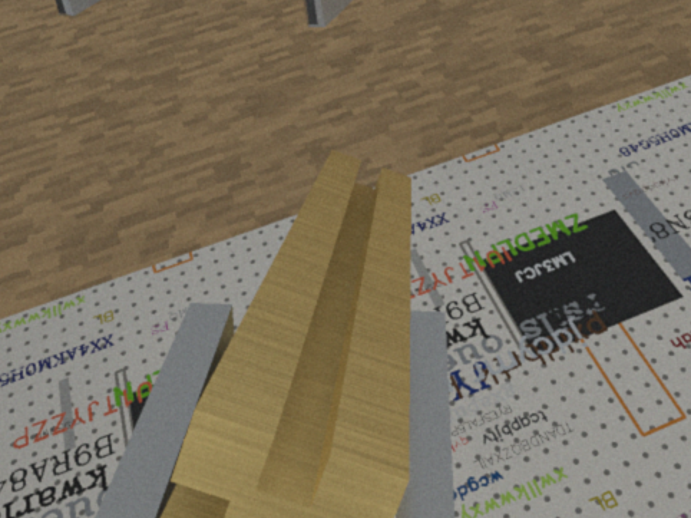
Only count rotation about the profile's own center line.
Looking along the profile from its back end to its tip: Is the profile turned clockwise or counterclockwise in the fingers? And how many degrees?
18° clockwise
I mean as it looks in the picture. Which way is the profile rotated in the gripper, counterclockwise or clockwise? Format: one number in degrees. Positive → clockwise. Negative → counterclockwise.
18
